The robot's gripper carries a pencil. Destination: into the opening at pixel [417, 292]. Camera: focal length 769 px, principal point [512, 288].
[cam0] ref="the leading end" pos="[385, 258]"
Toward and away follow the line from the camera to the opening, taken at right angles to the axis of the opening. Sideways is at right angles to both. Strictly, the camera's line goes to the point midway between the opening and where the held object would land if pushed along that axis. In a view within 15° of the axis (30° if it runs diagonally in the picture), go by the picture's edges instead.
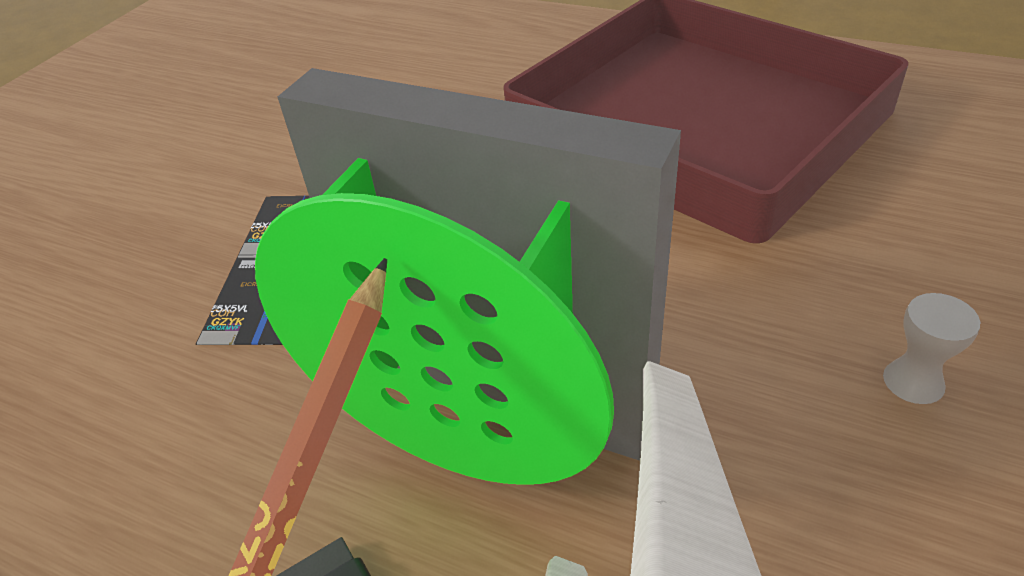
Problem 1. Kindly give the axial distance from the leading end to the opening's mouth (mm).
2.0

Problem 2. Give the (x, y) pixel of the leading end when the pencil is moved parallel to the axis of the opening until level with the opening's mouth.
[390, 253]

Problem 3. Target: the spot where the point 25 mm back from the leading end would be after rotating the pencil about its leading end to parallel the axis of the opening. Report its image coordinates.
[325, 333]

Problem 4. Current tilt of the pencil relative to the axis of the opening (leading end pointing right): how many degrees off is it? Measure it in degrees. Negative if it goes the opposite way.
-15

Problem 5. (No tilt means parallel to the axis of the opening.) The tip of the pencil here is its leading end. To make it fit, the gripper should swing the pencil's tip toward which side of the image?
Right

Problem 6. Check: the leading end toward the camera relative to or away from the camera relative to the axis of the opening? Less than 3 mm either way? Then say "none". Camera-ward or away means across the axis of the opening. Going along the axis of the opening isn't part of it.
toward

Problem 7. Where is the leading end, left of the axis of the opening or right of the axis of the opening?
left

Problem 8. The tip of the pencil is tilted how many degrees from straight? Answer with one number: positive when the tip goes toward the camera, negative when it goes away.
+24°

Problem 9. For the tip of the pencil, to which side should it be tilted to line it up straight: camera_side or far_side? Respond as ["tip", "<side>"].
["tip", "far_side"]

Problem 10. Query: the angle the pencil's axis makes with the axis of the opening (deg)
28
